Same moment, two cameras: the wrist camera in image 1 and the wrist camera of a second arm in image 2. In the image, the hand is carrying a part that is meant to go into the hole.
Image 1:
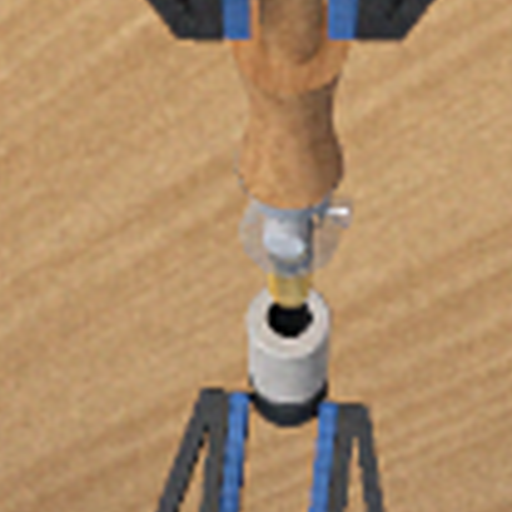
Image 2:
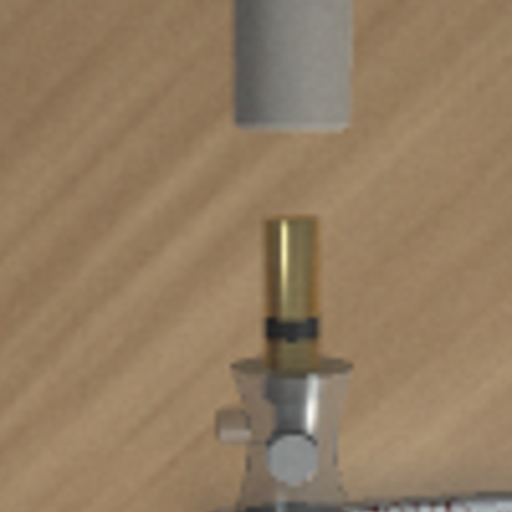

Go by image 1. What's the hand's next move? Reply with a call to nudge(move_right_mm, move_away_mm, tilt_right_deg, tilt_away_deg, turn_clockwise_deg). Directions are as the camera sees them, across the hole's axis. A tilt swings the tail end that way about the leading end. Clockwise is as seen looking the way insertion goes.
nudge(-0.1, 0.0, 0, 0, 0)
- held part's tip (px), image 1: [290, 288]
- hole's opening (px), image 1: [289, 317]
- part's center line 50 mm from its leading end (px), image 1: [290, 21]
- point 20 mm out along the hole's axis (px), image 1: [290, 235]
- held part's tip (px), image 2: [291, 217]
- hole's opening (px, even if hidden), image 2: [292, 127]
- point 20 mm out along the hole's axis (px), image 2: [292, 358]
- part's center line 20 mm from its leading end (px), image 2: [292, 442]
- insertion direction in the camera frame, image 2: [0.00, -0.97, -0.24]
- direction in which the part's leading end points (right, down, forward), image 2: [0.00, -0.97, -0.24]
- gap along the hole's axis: 8 mm
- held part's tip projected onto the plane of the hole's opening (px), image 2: [291, 127]
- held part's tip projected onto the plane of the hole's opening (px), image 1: [289, 317]
